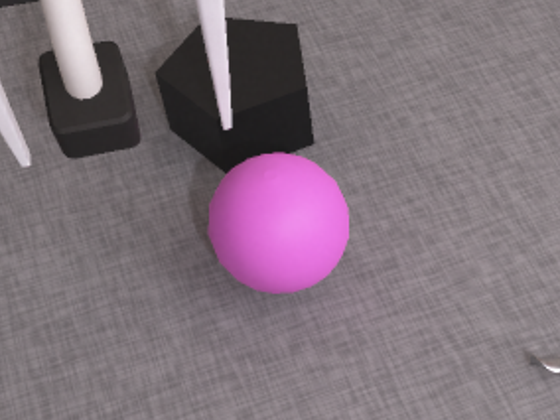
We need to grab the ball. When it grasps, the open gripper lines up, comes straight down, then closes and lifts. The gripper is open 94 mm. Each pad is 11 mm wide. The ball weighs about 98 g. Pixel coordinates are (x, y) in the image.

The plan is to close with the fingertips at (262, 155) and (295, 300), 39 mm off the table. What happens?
It's held firmly, and lifts cleanly.
